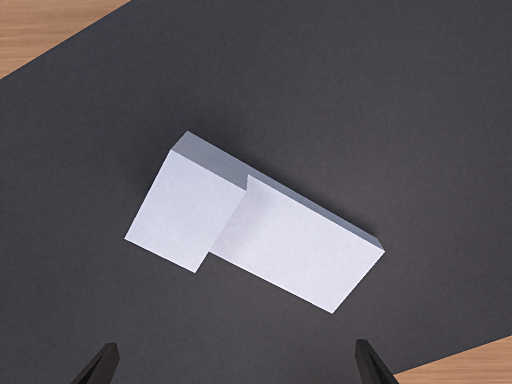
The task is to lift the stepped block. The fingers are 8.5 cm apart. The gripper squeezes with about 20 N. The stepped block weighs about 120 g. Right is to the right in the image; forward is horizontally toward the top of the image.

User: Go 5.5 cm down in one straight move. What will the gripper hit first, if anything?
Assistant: Nothing
